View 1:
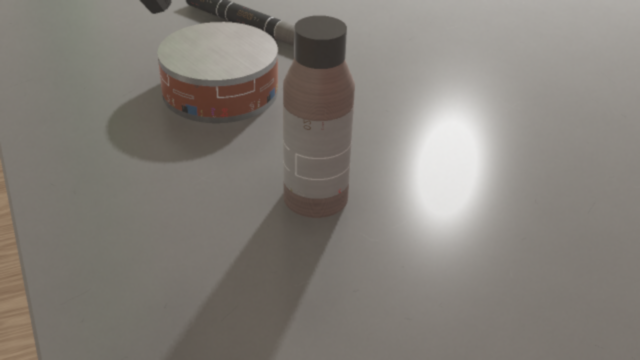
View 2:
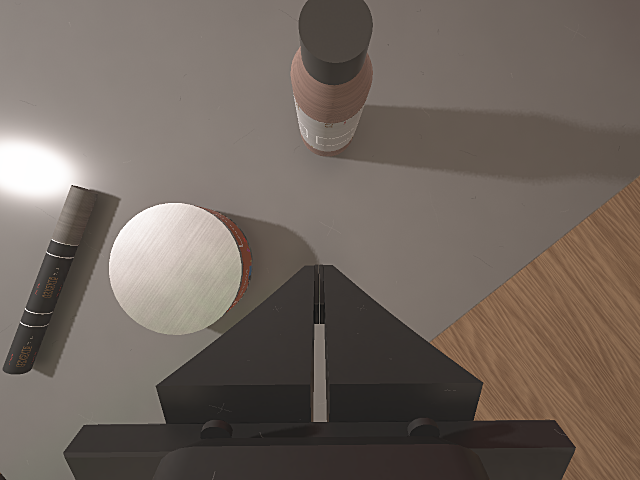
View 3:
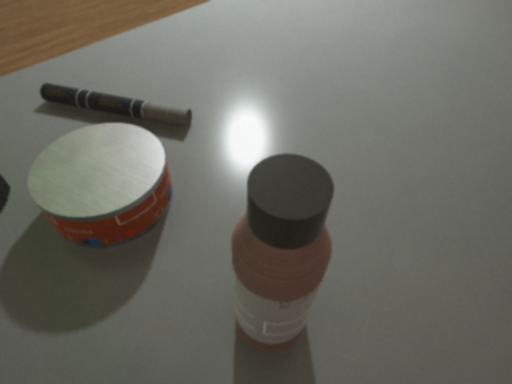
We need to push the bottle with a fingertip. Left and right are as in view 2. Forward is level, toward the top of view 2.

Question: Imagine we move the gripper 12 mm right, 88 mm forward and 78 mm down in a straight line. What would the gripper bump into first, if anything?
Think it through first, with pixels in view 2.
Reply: Path of the gripper's tip: [318, 273] to [337, 122]
Height above the table: 109 mm to 31 mm
After 94 mm, a finger hits the bottle at [330, 135].
Answer: The bottle
